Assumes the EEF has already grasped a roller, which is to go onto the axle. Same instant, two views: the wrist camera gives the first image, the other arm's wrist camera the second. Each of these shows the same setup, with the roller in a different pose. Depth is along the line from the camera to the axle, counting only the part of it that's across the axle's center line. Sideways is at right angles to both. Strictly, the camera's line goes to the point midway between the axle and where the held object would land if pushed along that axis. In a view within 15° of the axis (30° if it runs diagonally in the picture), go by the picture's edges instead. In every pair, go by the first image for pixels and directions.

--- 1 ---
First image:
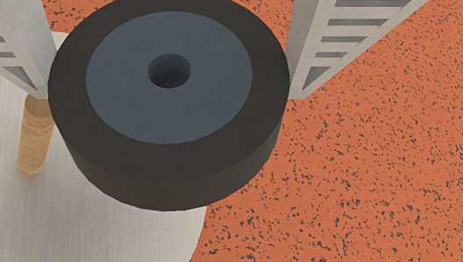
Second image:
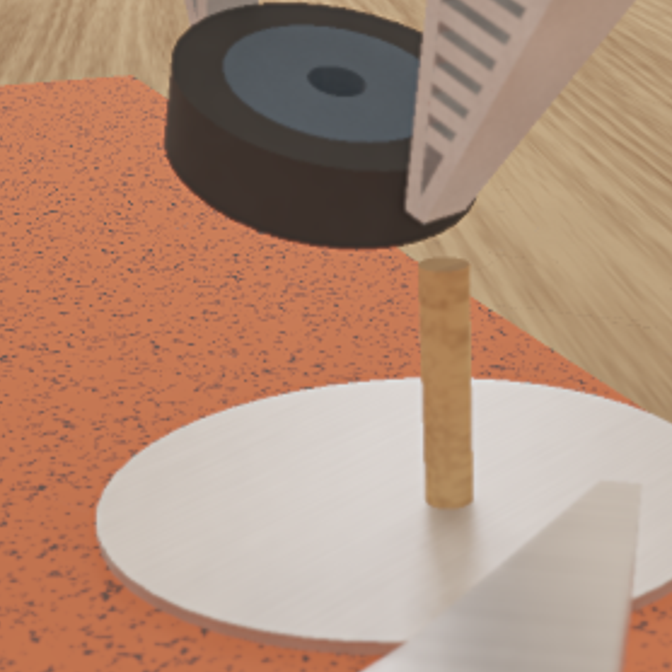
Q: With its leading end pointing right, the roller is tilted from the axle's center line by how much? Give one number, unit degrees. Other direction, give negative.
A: 22
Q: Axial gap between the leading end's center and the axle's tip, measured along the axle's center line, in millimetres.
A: 11 mm

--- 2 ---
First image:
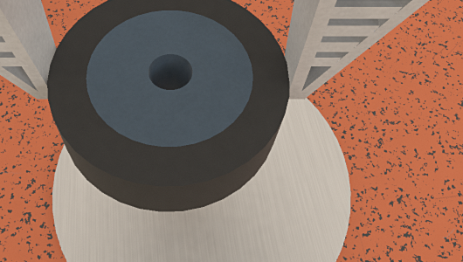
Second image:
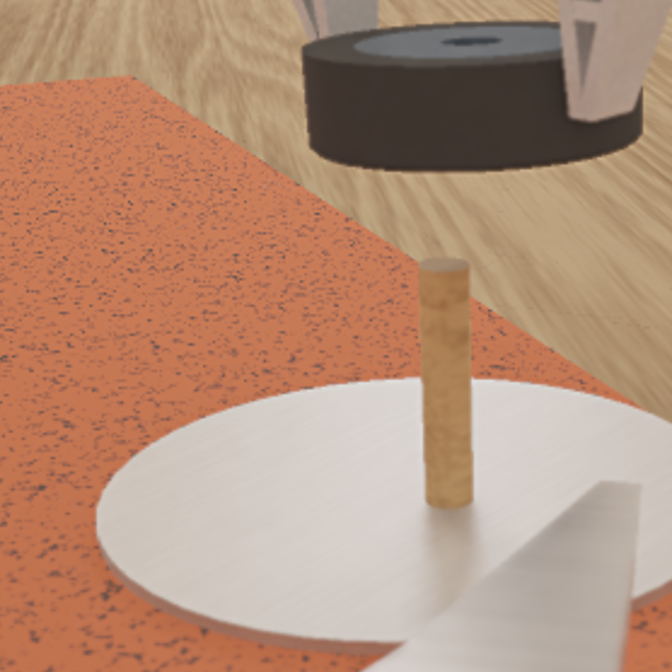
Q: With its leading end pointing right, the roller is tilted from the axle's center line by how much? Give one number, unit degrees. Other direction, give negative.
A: -3
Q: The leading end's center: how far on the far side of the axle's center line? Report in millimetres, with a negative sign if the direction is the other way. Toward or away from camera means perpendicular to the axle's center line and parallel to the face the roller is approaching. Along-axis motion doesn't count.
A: -7
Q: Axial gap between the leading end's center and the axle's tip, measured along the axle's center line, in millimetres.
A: 17 mm

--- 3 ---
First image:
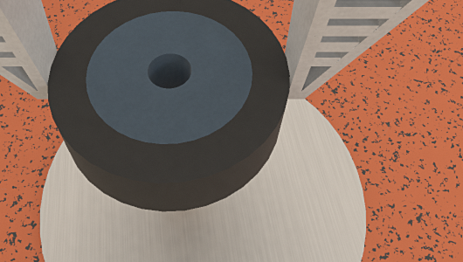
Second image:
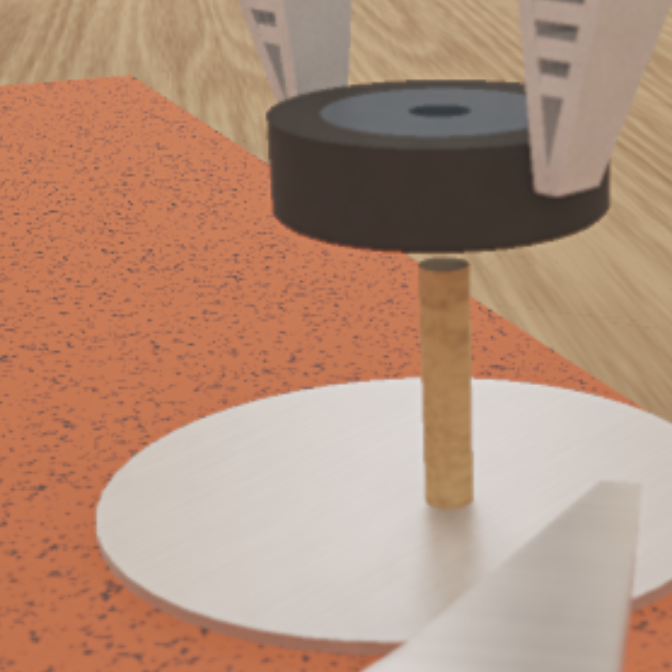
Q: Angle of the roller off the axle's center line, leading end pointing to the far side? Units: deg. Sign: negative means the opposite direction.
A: 0
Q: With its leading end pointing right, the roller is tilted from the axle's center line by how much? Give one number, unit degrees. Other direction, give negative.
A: 0
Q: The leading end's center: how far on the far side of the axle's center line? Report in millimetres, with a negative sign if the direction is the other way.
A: 0
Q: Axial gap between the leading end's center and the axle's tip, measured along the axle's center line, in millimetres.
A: 8 mm

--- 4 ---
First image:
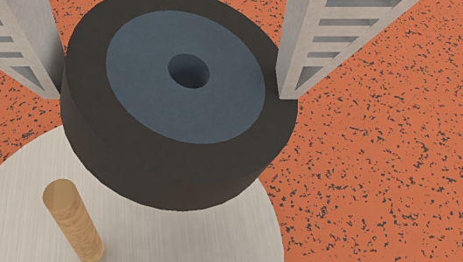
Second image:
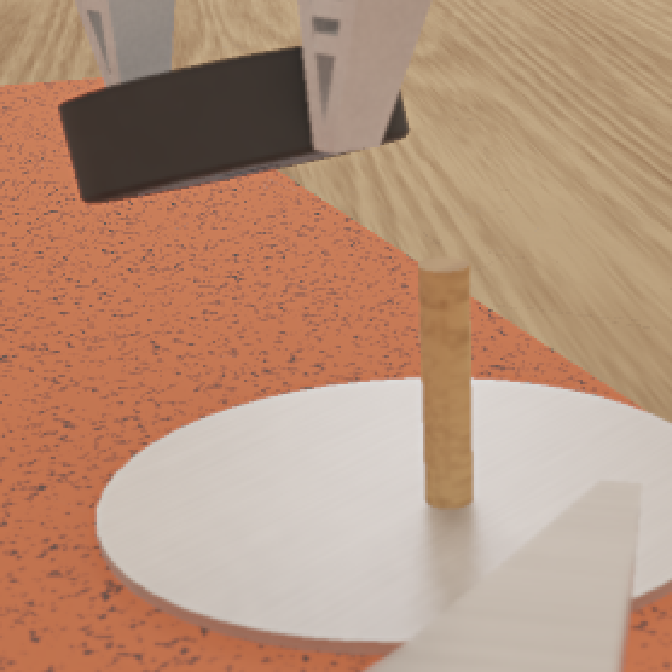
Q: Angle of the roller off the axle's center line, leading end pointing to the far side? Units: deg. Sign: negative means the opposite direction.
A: 7
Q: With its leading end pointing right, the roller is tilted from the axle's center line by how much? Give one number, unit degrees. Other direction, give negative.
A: -16
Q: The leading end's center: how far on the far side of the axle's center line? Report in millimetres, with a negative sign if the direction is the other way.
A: 5
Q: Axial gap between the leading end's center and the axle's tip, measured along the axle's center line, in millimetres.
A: 12 mm

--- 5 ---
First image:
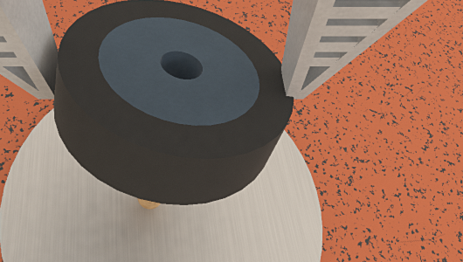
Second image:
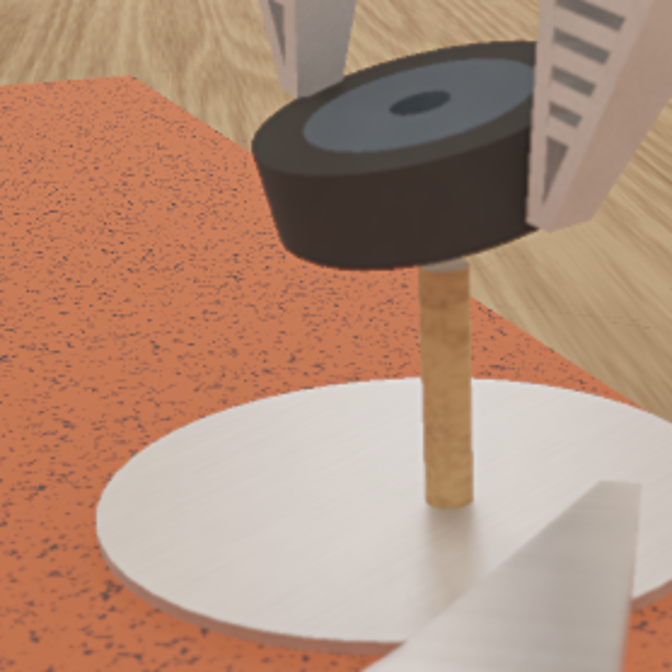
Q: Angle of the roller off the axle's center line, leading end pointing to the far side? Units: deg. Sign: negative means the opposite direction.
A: -14
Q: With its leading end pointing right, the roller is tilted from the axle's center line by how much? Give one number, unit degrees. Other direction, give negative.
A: -1
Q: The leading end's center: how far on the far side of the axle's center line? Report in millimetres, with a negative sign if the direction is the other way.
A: 1
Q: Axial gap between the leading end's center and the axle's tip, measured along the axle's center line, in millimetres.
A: 11 mm
